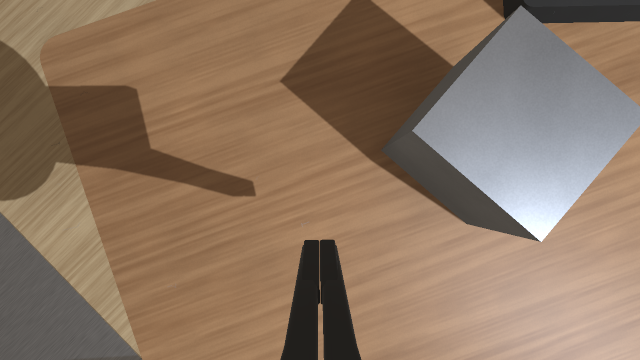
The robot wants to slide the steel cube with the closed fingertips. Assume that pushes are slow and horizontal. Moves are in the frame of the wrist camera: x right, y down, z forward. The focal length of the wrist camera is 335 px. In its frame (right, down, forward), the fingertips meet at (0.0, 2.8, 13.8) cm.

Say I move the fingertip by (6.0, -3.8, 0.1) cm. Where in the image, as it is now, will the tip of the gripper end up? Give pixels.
(464, 154)

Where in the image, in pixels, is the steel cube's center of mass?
(488, 135)

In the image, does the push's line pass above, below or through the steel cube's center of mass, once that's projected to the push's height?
Through it

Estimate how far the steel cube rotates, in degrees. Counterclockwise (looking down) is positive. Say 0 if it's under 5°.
0
